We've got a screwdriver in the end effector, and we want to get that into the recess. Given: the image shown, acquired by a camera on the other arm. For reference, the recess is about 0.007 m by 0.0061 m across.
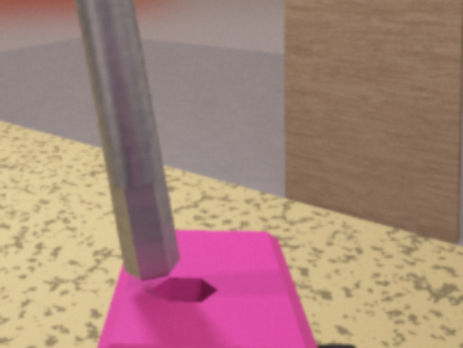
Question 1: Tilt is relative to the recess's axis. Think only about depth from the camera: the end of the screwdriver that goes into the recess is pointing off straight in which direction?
Away from the camera
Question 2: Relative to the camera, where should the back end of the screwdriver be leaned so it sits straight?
Away from the camera
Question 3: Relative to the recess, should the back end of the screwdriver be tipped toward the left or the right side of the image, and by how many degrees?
Toward the right side, 9 degrees
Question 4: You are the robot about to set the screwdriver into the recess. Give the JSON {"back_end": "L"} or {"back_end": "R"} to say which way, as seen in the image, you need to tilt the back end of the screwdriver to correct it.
{"back_end": "R"}
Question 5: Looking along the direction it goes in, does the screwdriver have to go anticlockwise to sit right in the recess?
No
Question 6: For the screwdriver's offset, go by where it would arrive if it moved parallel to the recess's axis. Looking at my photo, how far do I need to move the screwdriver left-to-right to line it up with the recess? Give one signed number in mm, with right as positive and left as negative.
+3 mm
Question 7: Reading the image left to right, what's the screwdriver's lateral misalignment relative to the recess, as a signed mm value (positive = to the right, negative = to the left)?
-3 mm
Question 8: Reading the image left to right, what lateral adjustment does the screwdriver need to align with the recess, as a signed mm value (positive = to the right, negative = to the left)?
+3 mm
